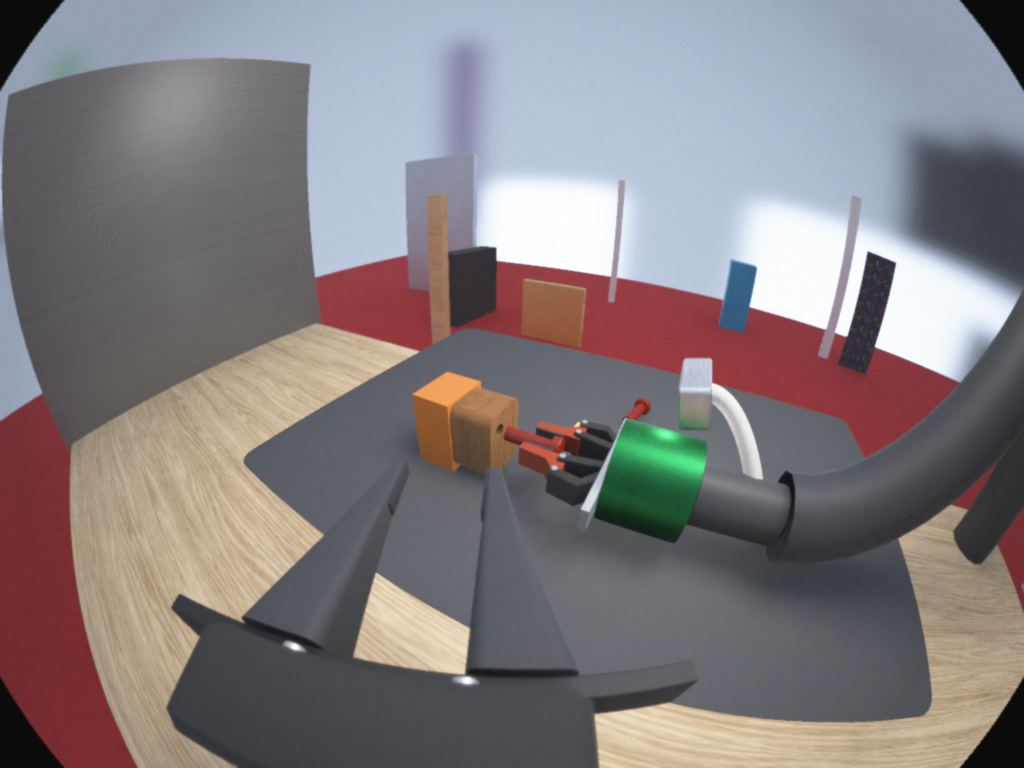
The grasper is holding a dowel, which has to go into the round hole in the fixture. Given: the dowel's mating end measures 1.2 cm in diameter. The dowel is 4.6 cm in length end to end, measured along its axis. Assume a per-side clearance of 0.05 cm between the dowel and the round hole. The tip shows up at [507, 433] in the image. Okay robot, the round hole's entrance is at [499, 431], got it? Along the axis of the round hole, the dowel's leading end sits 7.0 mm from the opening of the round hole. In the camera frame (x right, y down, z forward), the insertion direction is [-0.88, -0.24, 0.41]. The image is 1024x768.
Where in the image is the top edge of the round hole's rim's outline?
[501, 423]

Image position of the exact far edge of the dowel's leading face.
[509, 434]

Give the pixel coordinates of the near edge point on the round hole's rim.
[496, 430]

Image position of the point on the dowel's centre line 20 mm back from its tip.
[529, 440]

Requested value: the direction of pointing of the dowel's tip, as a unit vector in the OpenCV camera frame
[-0.88, -0.25, 0.41]

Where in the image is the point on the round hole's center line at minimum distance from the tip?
[507, 433]

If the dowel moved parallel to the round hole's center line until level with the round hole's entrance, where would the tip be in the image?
[499, 430]

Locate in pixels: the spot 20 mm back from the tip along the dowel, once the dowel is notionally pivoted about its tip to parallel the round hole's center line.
[529, 440]
